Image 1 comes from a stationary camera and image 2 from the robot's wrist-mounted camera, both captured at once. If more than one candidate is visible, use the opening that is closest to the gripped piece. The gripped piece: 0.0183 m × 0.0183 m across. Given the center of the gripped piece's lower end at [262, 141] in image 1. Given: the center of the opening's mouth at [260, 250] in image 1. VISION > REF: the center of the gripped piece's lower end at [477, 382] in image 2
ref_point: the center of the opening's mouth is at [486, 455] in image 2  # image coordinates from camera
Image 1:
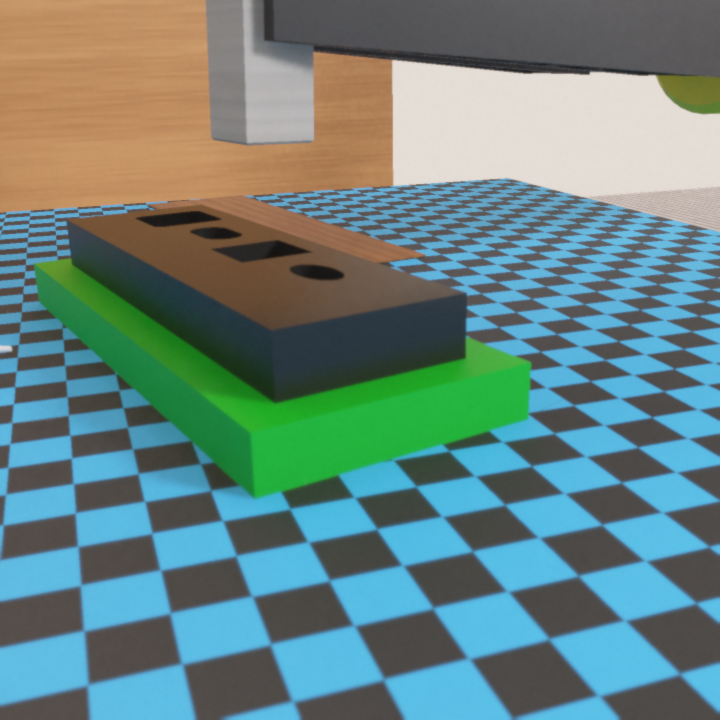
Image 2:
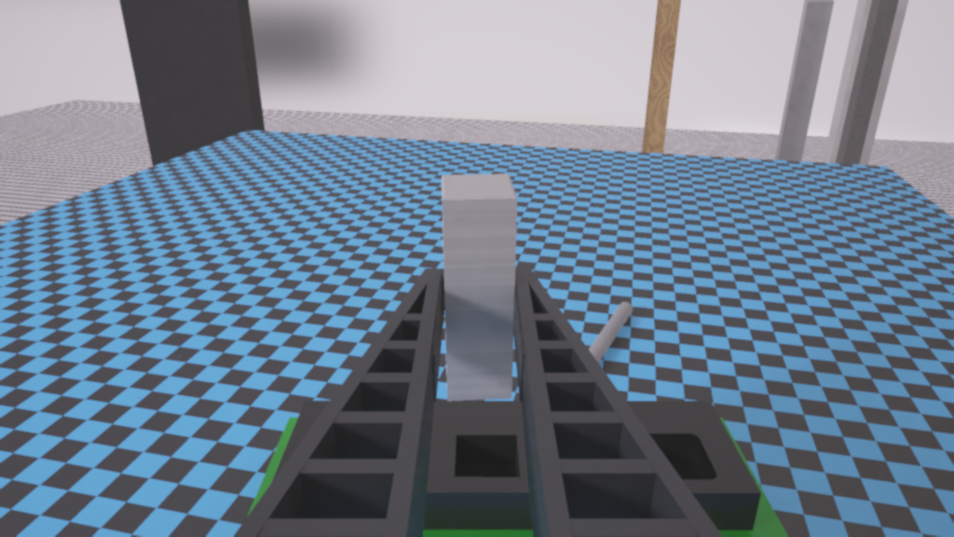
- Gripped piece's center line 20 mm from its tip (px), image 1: [260, 55]
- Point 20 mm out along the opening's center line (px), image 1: [256, 171]
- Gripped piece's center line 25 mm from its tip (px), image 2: [477, 308]
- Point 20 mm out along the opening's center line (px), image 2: [487, 402]
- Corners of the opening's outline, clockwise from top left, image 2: [456, 434], [516, 435], [520, 477], [454, 477]
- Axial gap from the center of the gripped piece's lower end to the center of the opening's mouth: 28 mm
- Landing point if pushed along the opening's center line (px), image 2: [477, 456]
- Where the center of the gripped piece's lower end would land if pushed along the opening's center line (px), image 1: [268, 252]

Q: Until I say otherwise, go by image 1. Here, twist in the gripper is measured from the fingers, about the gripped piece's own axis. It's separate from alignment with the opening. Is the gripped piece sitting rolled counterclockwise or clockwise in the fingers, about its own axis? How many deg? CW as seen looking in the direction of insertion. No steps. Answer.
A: 4° counterclockwise

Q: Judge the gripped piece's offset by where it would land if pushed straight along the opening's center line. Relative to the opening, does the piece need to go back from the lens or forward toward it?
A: Back from the lens, 2 mm.

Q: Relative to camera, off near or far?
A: Near

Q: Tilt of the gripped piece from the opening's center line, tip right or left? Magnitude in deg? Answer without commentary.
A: 2° left

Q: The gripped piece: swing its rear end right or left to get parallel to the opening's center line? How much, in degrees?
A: 2° left

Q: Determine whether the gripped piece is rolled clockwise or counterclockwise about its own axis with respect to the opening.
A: Counterclockwise
